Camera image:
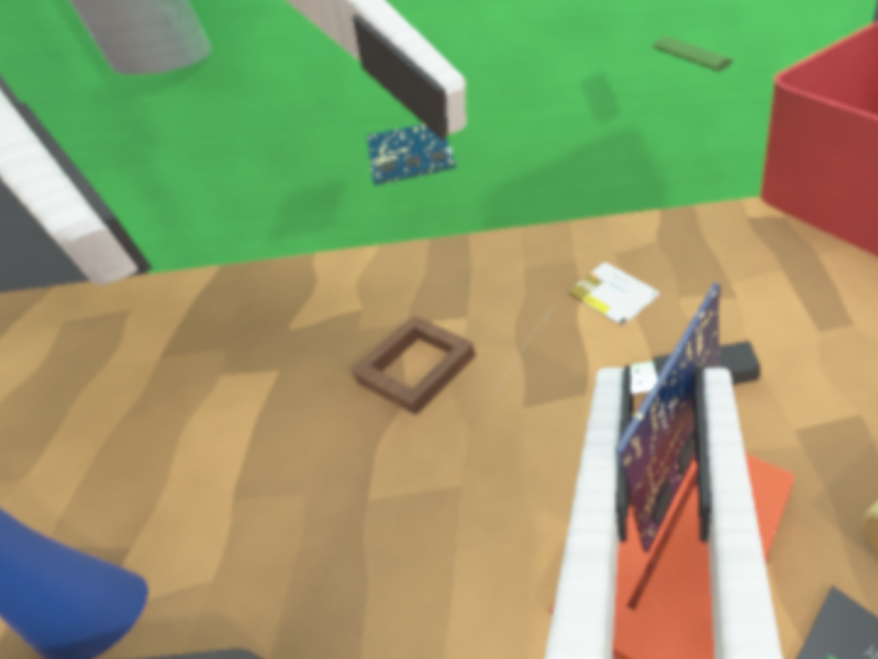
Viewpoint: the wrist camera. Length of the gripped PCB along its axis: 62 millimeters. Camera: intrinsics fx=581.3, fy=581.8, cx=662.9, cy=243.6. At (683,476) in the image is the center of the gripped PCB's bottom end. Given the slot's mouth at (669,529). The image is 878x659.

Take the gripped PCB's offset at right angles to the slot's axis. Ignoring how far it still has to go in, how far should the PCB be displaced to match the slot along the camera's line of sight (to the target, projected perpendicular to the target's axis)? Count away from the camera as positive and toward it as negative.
-9 mm
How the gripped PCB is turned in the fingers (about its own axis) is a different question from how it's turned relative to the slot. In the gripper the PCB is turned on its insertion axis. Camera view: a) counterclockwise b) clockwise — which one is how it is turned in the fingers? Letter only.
b
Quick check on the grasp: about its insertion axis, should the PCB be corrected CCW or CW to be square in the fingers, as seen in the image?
CCW
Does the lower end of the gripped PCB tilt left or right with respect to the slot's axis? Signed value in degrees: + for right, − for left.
+3
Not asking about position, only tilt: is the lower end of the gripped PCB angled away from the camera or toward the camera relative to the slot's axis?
away
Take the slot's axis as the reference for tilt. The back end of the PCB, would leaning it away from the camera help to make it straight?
Yes
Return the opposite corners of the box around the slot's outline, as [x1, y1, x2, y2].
[625, 462, 705, 611]
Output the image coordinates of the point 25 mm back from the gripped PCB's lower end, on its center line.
(679,437)
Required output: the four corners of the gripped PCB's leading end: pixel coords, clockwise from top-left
(713,411), (717,413), (648,553), (643,550)
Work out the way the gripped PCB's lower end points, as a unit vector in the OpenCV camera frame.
[0.06, 0.69, 0.72]
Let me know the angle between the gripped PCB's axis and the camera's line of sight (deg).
22
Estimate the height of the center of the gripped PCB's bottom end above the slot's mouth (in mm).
14
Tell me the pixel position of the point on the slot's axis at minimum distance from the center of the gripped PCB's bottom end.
(669,505)
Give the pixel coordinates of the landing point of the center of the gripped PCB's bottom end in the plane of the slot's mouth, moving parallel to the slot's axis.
(682,501)
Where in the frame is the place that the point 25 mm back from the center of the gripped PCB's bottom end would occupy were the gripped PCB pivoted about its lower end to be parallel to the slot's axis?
(685,426)
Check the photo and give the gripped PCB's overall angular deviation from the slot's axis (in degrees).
8
